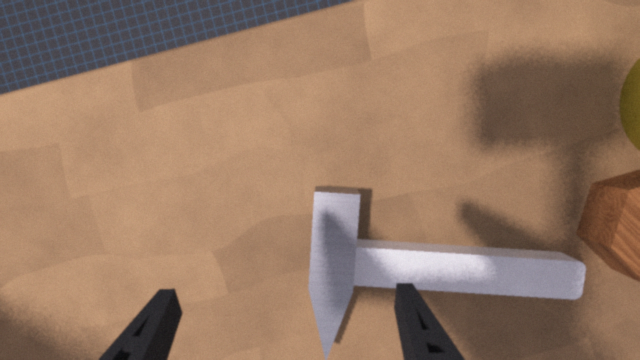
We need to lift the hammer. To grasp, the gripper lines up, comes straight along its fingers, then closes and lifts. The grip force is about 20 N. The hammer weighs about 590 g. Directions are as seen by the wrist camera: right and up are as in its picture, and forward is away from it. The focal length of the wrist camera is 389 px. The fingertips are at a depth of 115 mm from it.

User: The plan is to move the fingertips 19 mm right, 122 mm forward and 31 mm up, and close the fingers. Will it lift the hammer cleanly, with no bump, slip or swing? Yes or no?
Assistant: No

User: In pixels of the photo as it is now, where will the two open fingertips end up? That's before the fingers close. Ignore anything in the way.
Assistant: (283, 188) and (388, 185)

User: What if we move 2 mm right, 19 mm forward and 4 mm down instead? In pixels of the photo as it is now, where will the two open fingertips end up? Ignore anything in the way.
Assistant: (203, 296) and (388, 291)

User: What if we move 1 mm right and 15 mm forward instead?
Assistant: (199, 286) and (390, 282)

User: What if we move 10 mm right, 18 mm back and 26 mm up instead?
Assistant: (190, 218) and (448, 212)

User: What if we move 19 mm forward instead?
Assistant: (198, 284) and (384, 279)
